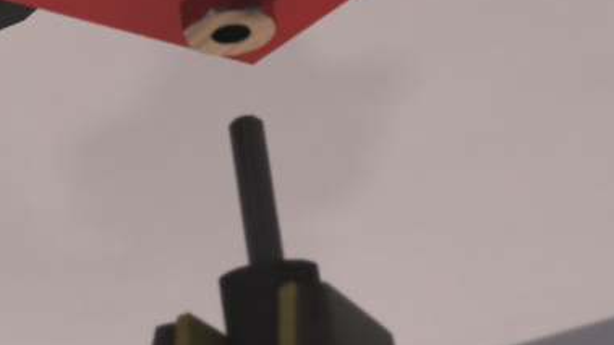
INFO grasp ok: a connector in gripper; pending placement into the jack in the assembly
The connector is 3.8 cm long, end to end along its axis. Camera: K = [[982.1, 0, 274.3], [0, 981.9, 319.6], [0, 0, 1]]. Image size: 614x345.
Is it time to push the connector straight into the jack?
Yes. It's lined up and straight, so guide it straight in.
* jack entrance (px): (231, 33)
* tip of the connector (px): (245, 120)
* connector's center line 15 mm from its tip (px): (264, 247)
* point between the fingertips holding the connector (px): (274, 325)
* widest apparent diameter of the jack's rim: 41 px
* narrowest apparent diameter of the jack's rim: 20 px
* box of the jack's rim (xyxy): [210, 23, 251, 44]
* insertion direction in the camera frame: [-0.15, -0.97, 0.20]
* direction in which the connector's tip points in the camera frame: [-0.15, -0.97, 0.20]
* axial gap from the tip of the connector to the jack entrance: 10.6 mm
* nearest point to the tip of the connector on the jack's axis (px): (244, 119)
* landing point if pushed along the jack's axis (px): (232, 34)
